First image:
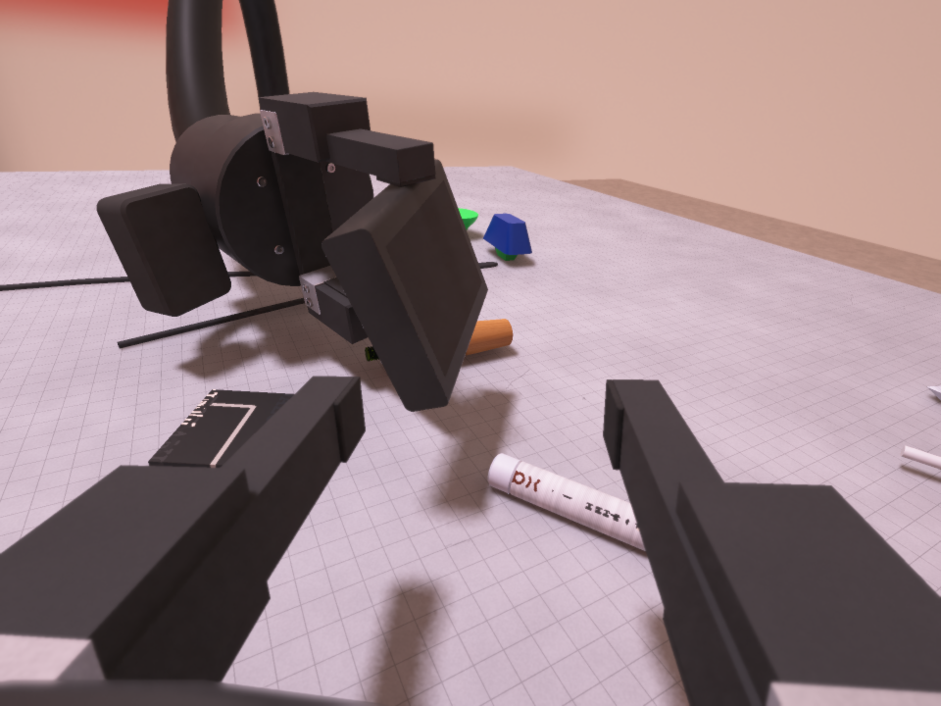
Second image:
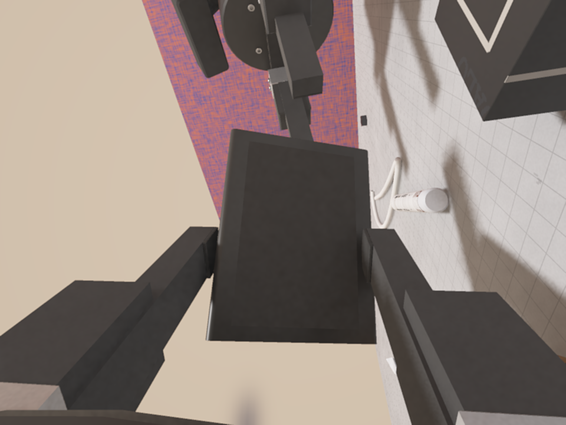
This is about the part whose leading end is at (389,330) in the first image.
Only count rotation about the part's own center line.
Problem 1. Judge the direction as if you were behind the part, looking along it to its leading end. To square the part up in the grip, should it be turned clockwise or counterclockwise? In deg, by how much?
Counterclockwise, 18°
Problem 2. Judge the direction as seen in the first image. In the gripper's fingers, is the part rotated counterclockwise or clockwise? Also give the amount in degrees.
Counterclockwise, 18°
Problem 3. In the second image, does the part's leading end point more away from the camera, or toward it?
Away
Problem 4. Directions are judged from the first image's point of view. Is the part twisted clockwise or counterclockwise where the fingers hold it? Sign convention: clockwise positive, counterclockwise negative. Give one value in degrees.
-18
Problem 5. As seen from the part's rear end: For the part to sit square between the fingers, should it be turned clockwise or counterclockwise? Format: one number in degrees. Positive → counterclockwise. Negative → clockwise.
18
